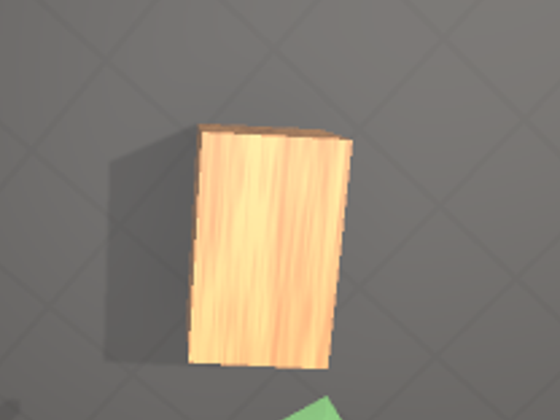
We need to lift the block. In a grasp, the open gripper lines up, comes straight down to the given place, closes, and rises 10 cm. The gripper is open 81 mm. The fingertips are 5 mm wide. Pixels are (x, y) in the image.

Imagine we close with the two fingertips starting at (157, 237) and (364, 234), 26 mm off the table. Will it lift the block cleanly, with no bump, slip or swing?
Yes.
